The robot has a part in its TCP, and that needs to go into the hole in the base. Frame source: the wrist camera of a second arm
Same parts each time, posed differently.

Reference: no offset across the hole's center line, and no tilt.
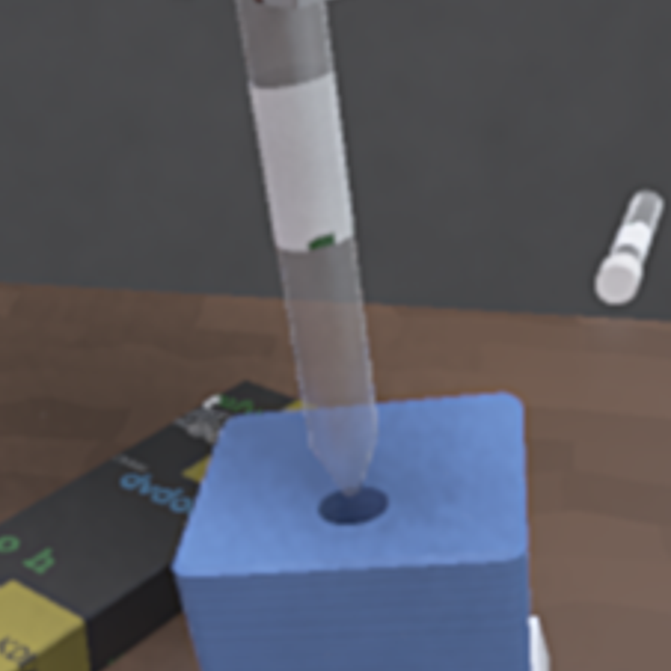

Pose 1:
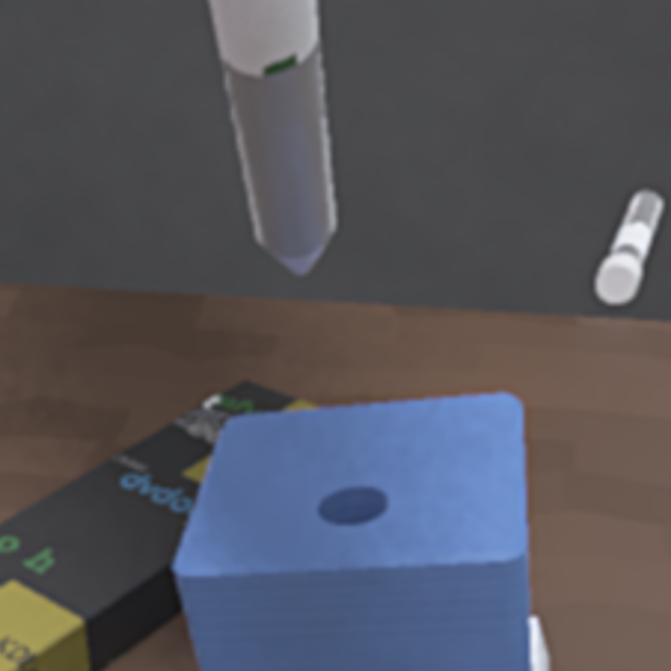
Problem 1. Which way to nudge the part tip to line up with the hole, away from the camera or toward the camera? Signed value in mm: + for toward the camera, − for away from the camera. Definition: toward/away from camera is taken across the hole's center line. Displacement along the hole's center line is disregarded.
-0.9
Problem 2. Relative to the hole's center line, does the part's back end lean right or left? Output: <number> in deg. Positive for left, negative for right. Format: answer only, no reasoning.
-1
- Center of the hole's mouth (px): (353, 505)

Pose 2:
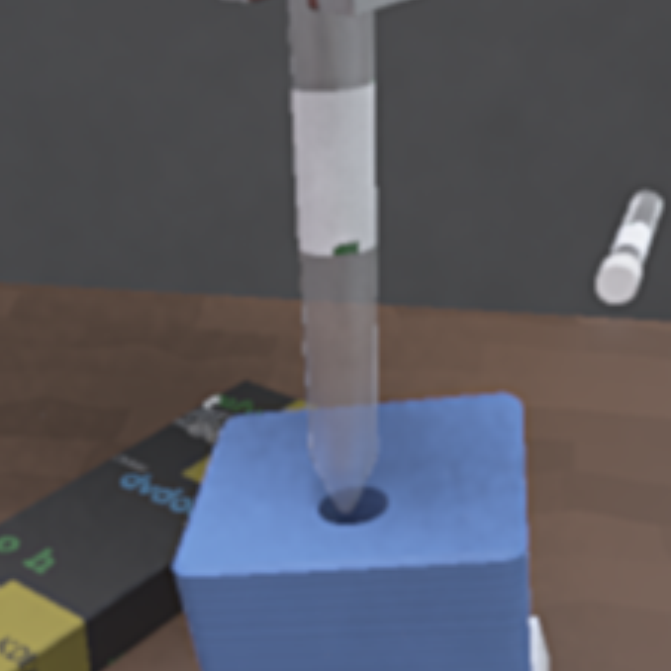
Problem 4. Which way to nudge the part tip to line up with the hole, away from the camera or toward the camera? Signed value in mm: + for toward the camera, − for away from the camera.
-0.8
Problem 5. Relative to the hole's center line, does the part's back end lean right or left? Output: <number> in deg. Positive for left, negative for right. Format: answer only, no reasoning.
-6
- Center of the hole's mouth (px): (353, 505)

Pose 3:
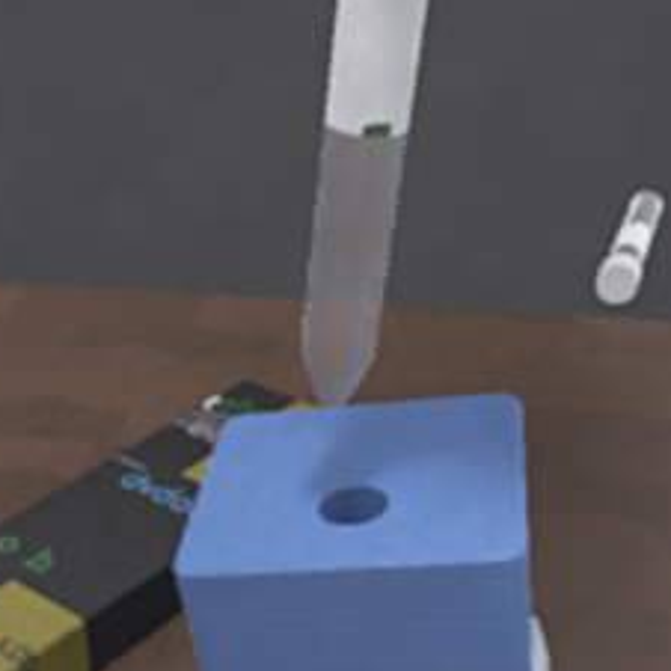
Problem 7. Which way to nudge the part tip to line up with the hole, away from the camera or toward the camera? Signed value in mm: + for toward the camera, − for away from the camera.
0.0
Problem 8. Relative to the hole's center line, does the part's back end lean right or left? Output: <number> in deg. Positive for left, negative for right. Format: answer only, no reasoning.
-14
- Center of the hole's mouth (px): (353, 505)

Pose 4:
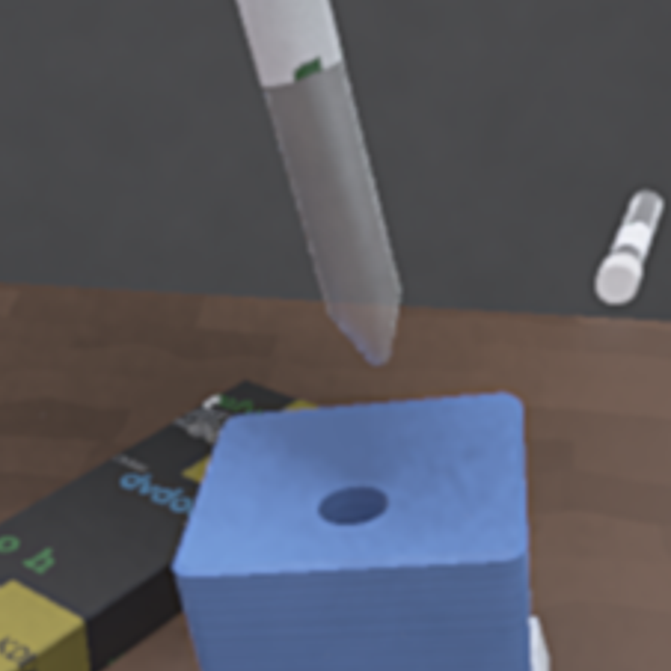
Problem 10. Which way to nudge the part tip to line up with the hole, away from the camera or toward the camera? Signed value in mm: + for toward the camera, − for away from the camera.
+0.2
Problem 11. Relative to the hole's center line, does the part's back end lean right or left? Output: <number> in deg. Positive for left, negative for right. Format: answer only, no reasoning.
+8
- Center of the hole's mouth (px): (353, 505)

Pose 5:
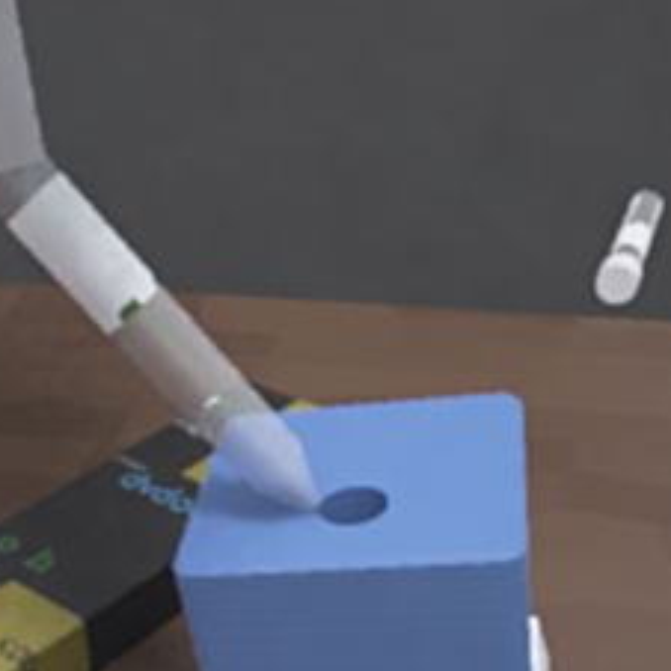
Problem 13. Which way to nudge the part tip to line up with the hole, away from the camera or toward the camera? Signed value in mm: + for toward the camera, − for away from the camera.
+0.2
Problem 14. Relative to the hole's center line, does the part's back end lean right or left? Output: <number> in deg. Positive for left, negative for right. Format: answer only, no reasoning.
+31
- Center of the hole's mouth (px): (353, 505)

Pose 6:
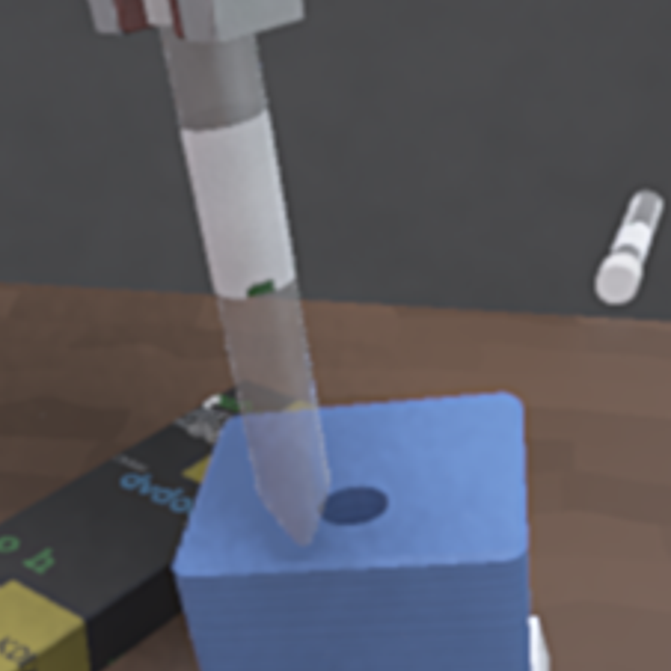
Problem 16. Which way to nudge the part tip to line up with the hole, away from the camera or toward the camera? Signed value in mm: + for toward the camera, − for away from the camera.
-10.9
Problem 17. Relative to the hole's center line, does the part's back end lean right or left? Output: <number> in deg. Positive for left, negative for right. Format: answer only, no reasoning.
+1
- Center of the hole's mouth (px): (353, 505)
